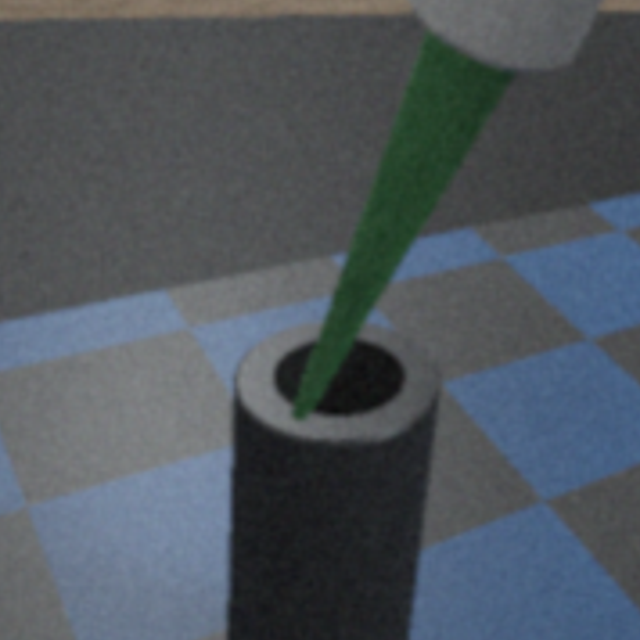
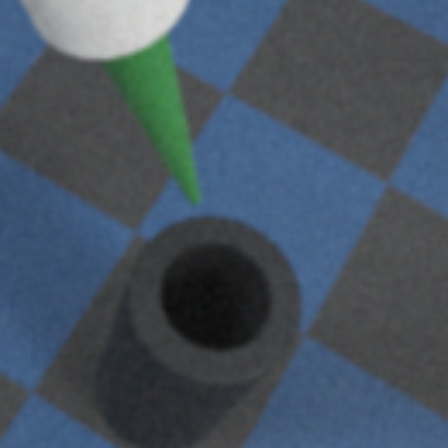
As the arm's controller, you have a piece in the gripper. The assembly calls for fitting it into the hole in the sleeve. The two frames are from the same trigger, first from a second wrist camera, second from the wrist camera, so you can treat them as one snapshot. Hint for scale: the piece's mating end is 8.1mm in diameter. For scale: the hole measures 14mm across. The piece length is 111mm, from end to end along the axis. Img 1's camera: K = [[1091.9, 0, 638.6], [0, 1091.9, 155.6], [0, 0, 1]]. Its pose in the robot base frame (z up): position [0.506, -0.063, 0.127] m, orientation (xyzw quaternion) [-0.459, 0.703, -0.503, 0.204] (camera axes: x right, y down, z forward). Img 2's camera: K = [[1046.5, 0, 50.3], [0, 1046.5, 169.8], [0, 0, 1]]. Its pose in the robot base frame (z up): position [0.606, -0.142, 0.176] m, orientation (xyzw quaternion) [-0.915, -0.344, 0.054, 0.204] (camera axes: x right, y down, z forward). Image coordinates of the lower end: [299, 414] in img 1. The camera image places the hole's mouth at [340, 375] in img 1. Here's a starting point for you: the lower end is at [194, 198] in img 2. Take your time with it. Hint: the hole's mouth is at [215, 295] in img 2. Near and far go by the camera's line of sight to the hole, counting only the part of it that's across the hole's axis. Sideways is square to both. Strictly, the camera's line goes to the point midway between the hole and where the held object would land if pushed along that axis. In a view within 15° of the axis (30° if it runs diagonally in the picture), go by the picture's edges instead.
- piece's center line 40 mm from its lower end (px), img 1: [453, 91]
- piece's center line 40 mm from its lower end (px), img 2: [127, 32]
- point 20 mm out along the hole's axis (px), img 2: [250, 239]
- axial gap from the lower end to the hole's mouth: 4 mm
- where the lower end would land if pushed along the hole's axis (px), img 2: [189, 209]
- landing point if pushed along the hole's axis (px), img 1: [297, 444]
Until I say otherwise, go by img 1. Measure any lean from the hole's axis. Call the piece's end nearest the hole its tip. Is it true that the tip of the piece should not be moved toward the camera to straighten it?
No
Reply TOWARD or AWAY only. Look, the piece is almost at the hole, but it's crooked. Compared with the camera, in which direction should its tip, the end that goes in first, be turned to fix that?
TOWARD
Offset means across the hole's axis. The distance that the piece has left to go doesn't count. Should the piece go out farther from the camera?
Yes
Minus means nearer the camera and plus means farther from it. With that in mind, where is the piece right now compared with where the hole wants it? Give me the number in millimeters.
-11 mm
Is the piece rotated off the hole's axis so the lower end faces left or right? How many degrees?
left, 15.2 degrees
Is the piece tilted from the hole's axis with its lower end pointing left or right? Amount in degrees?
left, 15.2 degrees
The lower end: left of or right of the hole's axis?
left
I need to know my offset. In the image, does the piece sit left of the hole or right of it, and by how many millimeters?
Left of it, 4 mm
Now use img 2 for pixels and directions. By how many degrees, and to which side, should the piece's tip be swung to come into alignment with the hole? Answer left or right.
16.3 degrees, left
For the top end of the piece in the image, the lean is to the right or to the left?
left
